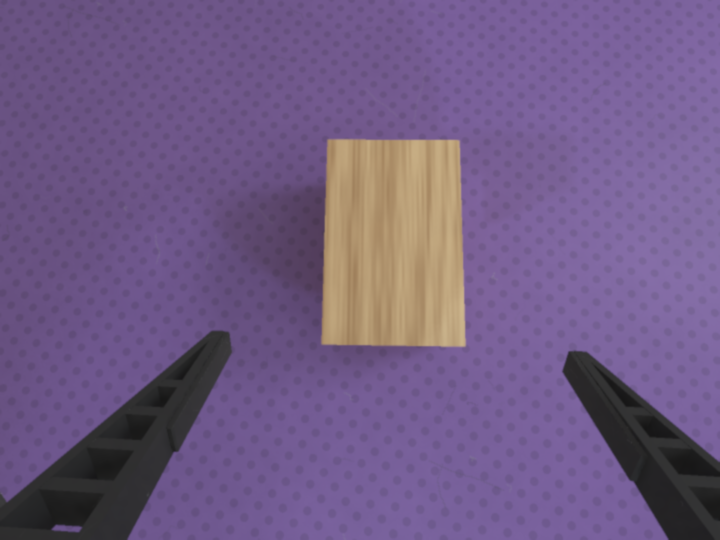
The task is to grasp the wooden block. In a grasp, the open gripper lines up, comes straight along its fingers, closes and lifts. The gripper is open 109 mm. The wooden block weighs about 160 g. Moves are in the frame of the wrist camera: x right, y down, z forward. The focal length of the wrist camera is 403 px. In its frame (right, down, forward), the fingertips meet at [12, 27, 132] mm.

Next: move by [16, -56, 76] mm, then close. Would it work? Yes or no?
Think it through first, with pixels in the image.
Open fingertips: [309, 207] and [520, 217]
Their height above the table: 17 mm
Way in: clear.
The fingers overlap it by 42 mm from their tips.
Width at the pads: 59 mm
Once gripped, the pads press on it head-on.
Weight: about 160 g
Center of mass: [389, 250]
The pads can hold that.
Answer: Yes

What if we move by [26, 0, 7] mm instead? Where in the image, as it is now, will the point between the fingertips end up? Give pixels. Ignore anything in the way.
[470, 347]

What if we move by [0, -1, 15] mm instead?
[392, 341]
